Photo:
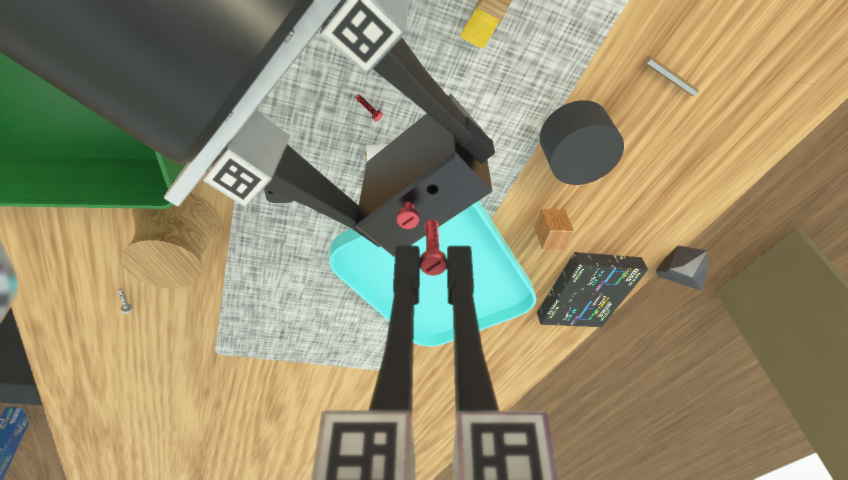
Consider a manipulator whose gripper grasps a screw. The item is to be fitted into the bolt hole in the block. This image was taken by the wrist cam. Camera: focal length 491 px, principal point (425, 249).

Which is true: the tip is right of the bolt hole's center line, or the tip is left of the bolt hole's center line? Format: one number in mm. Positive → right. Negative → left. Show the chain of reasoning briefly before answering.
Tip at (431, 224), bolt hole at (432, 189)
Gap along the axis ≈ 21.6 mm
Pushed straight in, it lands at (431, 184)
Its miss has a component of 0.6 px left
Scale that way ≈ 2.91 px/mm
Offset = 0.6 / 2.91 = 0.2 mm
Answer: -0.2

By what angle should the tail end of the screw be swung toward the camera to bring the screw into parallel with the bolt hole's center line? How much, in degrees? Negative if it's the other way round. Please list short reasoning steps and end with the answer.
Tip at (431, 224)
20 mm back along its center line: (433, 265)
If it were straight, that would be at (431, 269)
The difference has a component of 4.2 px toward the camera
At about 2.59 px/mm, that's 4.2 / 2.59 = 1.6 mm
Its tail end leans asin(1.6 / 20) = 5° that way, so its tip points away from the camera
Answer: -5

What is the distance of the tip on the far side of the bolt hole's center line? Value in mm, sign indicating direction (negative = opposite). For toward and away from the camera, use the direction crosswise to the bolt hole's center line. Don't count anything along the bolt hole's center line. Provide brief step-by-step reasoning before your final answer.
Tip at (431, 224), bolt hole at (432, 189)
Gap along the axis ≈ 21.6 mm
Pushed straight in, it lands at (431, 184)
Its miss has a component of 4.9 px toward the camera
Scale that way ≈ 2.41 px/mm
Offset = 4.9 / 2.41 = 2.0 mm
Answer: -2.0

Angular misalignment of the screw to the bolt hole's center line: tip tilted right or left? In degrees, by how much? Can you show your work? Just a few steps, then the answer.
Tip at (431, 224)
20 mm back along its center line: (433, 265)
If it were straight, that would be at (431, 269)
The difference has a component of 1.6 px right
At about 3.6 px/mm, that's 1.6 / 3.6 = 0.4 mm
Its tail end leans asin(0.4 / 20) = 1° that way, so its tip points left
Answer: left, 1°

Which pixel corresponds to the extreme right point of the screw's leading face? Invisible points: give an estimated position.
(438, 224)

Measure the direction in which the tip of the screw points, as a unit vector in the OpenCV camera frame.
[-0.01, -0.60, 0.80]

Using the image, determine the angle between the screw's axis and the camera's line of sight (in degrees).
34°

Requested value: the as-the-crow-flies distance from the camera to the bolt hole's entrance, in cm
17.1 cm

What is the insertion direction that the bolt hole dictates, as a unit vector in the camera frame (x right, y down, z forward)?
[0.01, -0.67, 0.74]

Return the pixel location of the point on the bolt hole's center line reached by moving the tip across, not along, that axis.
(432, 229)
